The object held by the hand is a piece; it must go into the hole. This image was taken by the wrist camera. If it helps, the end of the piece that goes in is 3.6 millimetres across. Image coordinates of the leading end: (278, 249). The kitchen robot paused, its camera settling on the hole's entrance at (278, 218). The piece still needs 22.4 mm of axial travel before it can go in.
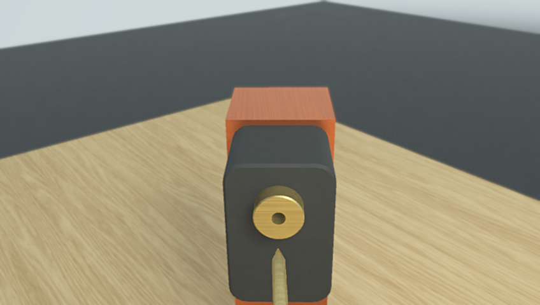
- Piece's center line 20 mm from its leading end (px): (280, 297)
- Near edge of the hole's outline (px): (278, 212)
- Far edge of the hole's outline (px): (278, 224)
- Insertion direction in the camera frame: [0.03, -0.42, 0.91]
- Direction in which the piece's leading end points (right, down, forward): [-0.01, -0.40, 0.91]
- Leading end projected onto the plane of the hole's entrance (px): (279, 207)

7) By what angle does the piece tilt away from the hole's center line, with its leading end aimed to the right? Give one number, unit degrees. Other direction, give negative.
-2

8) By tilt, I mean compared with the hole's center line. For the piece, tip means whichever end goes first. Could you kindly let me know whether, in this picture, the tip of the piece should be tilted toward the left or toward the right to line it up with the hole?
The tip should be tilted toward the right.

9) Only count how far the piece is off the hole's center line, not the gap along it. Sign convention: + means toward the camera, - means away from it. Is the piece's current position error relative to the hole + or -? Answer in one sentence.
The error is +.

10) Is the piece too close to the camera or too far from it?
Too close
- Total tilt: 2°
